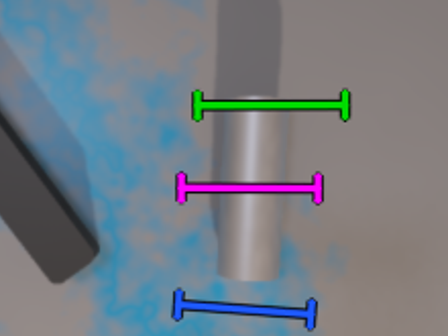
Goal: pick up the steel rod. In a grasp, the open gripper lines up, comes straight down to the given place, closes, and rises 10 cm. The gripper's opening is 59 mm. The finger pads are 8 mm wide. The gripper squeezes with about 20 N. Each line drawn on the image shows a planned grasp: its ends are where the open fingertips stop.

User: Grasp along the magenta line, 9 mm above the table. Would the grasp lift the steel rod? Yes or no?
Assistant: Yes
